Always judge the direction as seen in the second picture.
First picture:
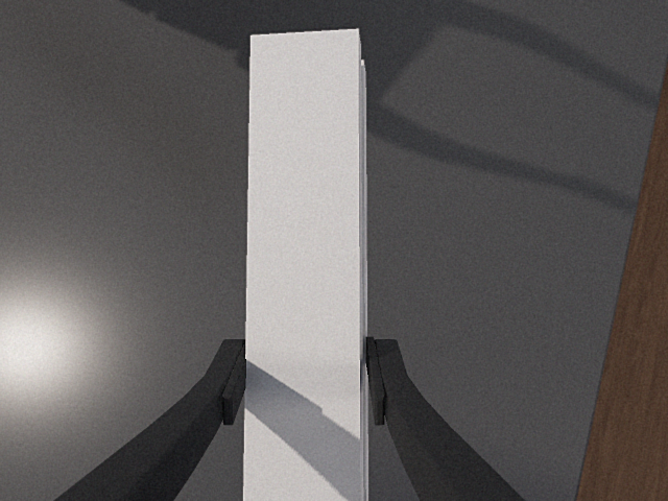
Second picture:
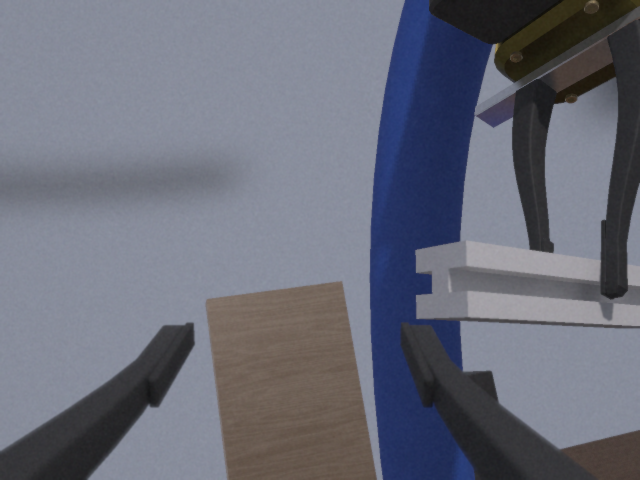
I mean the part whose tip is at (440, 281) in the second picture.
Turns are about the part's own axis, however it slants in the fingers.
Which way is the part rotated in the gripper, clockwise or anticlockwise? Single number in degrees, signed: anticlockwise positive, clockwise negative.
-7
